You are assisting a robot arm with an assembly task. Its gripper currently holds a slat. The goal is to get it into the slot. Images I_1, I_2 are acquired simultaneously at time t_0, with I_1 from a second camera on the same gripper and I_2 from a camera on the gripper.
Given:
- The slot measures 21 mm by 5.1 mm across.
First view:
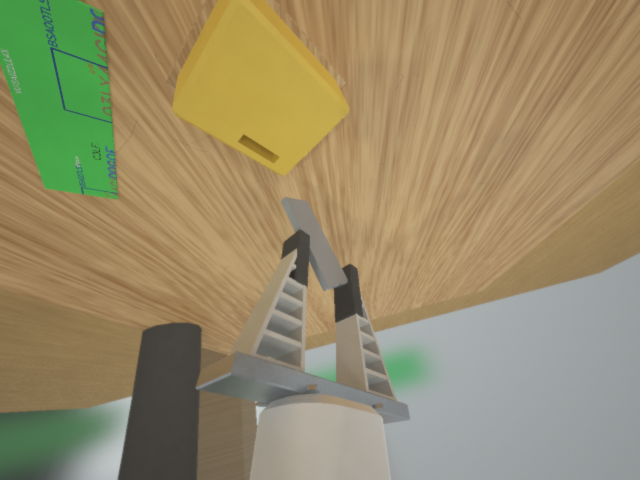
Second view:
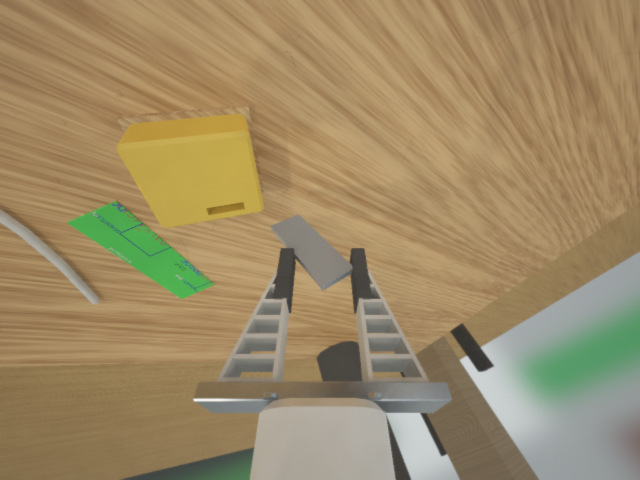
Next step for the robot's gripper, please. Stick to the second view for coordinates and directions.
Tilt the slat's back end 18° to the left, pivoting on its tip. Shift the slat 33.0 mm to the left and 12.1 mm nearer to the camera. Then slide it straight in.
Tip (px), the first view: (294, 200)
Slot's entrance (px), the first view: (259, 149)
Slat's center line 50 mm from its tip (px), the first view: (332, 277)
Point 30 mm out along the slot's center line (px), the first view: (266, 194)
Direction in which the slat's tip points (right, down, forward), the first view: [-0.43, -0.85, 0.29]
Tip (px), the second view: (285, 222)
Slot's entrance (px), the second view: (226, 208)
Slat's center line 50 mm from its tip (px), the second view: (332, 272)
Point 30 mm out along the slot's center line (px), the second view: (228, 243)
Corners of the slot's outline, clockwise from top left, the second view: (205, 208), (243, 202), (245, 209), (208, 215)
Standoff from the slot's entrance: 6.7 mm
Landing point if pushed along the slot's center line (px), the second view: (283, 215)
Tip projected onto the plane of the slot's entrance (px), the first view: (292, 192)

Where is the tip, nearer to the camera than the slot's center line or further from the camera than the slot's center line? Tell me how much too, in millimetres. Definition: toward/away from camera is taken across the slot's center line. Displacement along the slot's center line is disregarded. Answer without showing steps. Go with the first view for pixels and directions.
Further, 32.6 mm

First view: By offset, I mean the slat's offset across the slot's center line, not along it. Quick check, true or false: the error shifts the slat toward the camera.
False

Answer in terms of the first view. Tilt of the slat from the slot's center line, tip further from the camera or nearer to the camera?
Nearer

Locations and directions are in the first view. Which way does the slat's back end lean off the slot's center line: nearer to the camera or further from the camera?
Further
